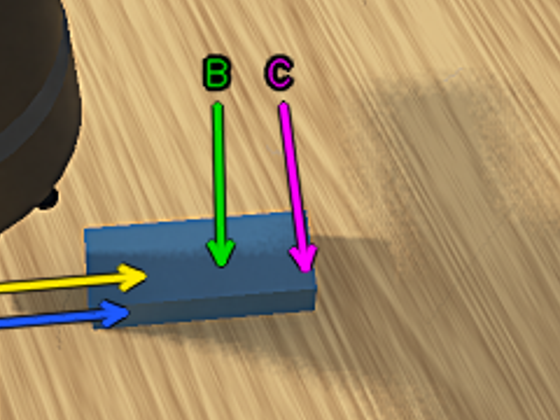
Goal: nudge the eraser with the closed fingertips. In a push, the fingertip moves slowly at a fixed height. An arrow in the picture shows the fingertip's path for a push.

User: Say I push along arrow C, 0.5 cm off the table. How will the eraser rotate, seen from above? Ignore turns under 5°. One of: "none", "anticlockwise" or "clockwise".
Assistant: clockwise
